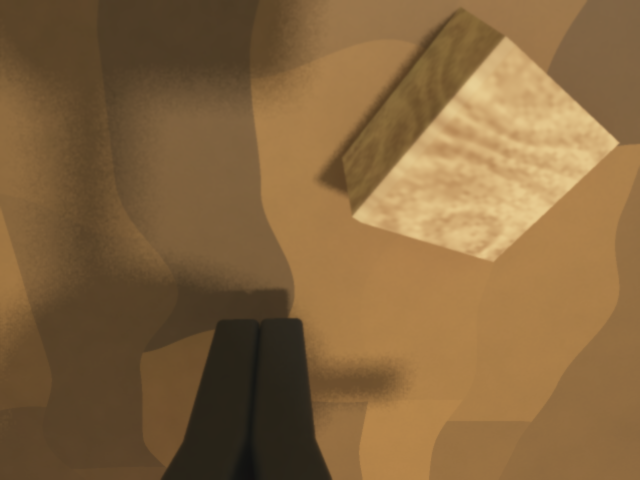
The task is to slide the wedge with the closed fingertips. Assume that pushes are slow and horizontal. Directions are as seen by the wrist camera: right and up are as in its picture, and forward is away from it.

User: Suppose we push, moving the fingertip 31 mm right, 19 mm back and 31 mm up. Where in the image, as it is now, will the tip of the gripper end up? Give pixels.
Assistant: (415, 215)

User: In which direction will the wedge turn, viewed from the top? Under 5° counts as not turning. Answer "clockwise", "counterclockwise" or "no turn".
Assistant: no turn

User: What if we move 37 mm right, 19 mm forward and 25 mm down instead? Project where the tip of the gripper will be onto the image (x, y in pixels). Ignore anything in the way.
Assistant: (413, 438)
